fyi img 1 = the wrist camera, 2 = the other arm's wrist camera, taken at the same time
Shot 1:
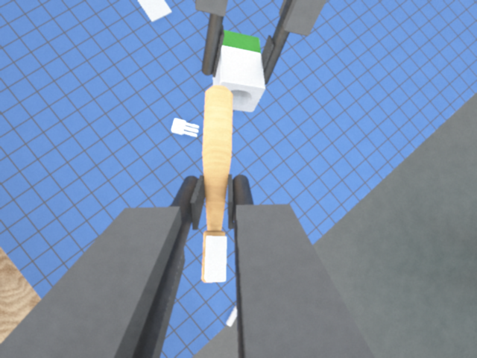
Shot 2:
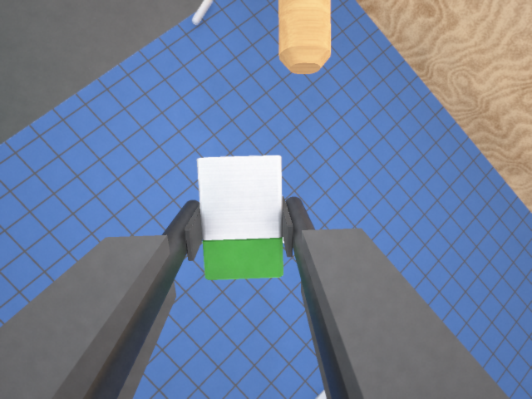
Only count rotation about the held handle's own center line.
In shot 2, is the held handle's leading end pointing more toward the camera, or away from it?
toward
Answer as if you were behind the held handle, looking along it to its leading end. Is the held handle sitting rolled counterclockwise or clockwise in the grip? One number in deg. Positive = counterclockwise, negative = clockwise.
-13
